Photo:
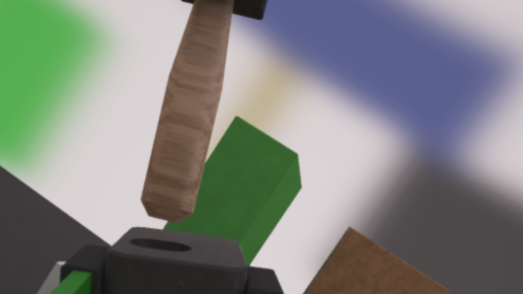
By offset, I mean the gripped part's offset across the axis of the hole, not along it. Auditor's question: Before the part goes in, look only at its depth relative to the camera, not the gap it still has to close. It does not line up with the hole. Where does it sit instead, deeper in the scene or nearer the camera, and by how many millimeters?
Deeper in the scene, 2 mm

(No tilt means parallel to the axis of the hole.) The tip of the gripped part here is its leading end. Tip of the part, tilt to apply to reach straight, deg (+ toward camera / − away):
-6°

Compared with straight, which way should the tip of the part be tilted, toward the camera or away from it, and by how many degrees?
Away from the camera, 6°

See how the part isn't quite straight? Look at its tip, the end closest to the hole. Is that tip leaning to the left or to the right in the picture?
Left

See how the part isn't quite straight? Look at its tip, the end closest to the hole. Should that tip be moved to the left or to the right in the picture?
Right
